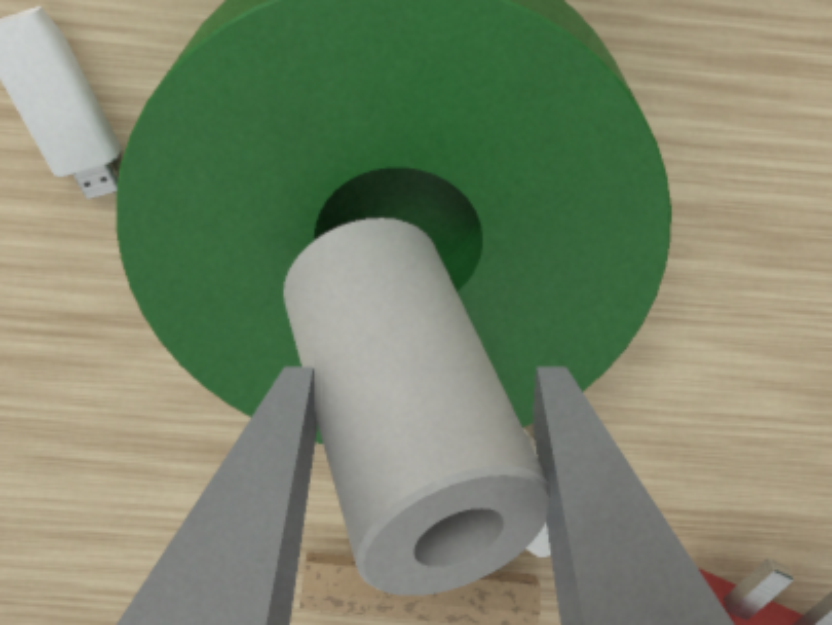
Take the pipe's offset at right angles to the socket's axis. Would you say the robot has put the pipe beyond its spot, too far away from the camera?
Yes
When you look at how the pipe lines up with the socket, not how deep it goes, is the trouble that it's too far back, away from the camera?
Yes
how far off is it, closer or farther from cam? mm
farther, 3.9 mm
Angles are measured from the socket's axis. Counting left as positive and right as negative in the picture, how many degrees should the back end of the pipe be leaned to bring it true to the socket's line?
18.9°
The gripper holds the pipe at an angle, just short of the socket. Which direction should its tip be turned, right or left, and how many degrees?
Right, 18.9 degrees
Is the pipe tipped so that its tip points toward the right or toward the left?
Its tip points toward the left.
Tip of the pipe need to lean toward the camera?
No
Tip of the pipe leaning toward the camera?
Yes
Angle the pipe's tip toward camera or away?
away
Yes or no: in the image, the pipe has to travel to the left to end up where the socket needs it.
No
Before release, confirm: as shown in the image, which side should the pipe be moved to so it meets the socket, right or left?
Right
